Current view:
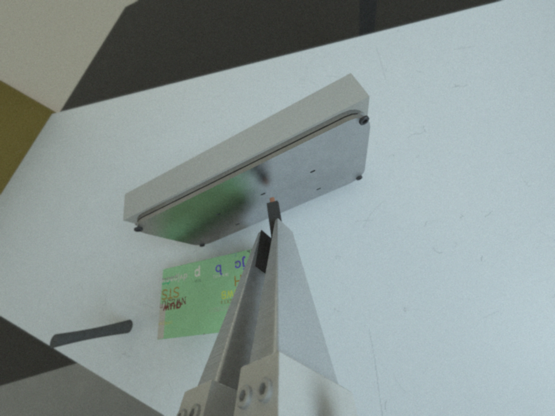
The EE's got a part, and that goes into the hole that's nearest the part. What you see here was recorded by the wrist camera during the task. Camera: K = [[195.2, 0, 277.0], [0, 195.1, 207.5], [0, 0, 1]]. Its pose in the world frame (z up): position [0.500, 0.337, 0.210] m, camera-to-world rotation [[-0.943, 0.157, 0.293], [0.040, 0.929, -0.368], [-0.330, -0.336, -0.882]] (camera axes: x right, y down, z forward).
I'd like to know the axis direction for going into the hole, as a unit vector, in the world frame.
[0.26, -0.97, 0.00]
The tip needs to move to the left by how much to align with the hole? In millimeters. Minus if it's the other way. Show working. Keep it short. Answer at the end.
Tip at (271, 197), hole at (263, 194)
Gap along the axis ≈ 7.2 mm
Pushed straight in, it lands at (269, 191)
Its miss has a component of 7.2 px to the right
Scale that way ≈ 1.12 px/mm
Offset = 7.2 / 1.12 = 6.4 mm
Answer: 6.4
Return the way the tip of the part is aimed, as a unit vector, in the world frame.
[0.11, -0.99, 0.00]
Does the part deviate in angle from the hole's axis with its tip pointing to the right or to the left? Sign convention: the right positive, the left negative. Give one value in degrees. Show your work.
Tip at (271, 197)
10 mm back along its center line: (273, 208)
If it were straight, that would be at (275, 207)
The difference has a component of 1.7 px to the left
At about 1.17 px/mm, that's 1.7 / 1.17 = 1.5 mm
Its back end leans asin(1.5 / 10) = 9° that way, so its tip points to the right
Answer: 9
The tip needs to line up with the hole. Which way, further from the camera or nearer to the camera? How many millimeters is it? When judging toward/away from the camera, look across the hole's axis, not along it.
1.4 mm further
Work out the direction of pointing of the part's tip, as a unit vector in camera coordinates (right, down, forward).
[-0.14, -0.91, 0.40]
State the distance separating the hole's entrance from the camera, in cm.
17.6 cm
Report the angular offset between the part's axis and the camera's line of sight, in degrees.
64
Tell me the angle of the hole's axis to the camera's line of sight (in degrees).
59
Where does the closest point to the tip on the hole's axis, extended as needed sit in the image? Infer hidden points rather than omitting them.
(265, 200)
